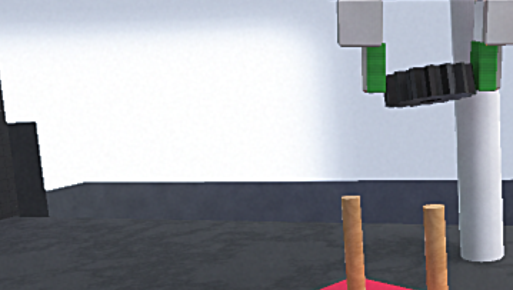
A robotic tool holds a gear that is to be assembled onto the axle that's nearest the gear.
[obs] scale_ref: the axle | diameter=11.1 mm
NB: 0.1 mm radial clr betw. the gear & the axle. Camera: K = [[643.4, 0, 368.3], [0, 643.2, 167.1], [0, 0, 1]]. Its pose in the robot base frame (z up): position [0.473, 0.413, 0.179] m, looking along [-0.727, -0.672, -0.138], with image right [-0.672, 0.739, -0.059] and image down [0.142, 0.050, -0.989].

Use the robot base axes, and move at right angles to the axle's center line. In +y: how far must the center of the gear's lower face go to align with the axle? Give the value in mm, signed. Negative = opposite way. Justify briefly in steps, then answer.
Move right ≈ -1.1 mm, along [-0.60, 0.80, 0.00]
Move away from the camera ≈ 0.8 mm, along [-0.80, -0.60, 0.00]
y: -1.1 × 0.8 + 0.8 × -0.6 = -1.4 mm
Answer: -1.4
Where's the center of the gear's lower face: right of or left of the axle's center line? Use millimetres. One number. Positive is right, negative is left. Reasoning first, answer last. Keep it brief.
Lower end at [430, 100], axle at [433, 206]
Gap along the axis ≈ 55.7 mm
Pushed straight on, it lands at [435, 206]
Its miss has a component of 2.1 px right
Scale that way ≈ 1.91 px/mm
Offset = 2.1 / 1.91 = 1.1 mm
Answer: 1.1
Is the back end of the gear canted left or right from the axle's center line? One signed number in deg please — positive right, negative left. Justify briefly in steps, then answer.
Lower end at [430, 100]
10 mm back along its center line: [428, 81]
If it were straight, that would be at [429, 81]
The difference has a component of 1.7 px left
At about 1.96 px/mm, that's 1.7 / 1.96 = 0.9 mm
Its back end leans asin(0.9 / 10) = 5° that way, so its lower end points right
Answer: -5
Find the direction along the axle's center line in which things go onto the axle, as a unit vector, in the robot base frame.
[0.00, 0.00, -1.00]
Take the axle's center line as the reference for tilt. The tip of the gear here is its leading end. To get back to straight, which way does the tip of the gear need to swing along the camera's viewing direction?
Away from the camera
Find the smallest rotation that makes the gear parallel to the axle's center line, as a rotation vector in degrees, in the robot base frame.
[-9, 3, 0]
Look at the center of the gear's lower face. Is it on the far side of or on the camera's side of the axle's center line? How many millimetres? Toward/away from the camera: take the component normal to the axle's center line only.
Hard to tell from this view: somewhere between 6.0 mm to the camera's side and 10.0 mm to the far side. I'd look again from closer, or from another side.
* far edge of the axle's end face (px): [433, 204]
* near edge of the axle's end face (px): [433, 208]
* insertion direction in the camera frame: [0.06, 0.99, 0.14]
